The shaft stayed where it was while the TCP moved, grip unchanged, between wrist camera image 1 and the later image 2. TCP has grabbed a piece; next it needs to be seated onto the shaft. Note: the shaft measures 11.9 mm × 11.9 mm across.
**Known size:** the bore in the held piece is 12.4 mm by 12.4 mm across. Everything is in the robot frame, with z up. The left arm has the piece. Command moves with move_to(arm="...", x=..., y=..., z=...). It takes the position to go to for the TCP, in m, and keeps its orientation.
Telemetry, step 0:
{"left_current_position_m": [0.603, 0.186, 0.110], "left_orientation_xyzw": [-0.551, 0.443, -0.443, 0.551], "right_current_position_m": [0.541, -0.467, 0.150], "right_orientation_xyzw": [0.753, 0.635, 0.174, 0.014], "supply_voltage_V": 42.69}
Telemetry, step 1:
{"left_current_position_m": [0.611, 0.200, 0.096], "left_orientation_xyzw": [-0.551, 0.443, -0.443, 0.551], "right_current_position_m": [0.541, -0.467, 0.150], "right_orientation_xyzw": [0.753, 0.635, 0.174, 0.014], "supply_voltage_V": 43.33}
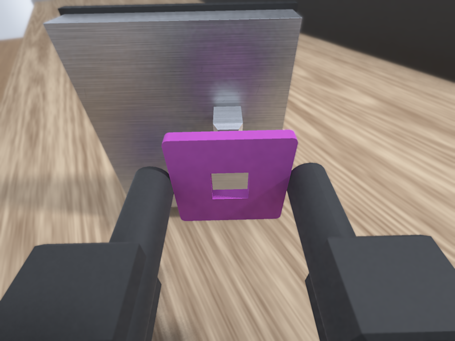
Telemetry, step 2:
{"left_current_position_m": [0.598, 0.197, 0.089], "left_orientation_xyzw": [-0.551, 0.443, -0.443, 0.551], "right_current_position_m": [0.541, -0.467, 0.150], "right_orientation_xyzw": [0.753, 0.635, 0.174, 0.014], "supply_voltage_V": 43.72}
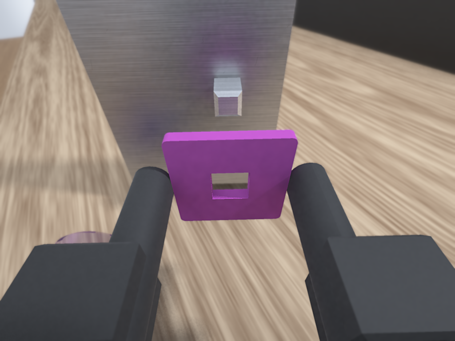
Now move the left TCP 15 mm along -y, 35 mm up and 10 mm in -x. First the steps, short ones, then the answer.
Now at [0.598, 0.197, 0.089]
Move by [-0.010, -0.015, 0.035]
x: 0.598 - 0.010 = 0.588
y: 0.197 - 0.015 = 0.182
z: 0.089 + 0.035 = 0.124
Answer: move_to(arm="left", x=0.588, y=0.182, z=0.124)
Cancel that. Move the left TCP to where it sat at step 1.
move_to(arm="left", x=0.611, y=0.200, z=0.096)
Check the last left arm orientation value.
[-0.551, 0.443, -0.443, 0.551]
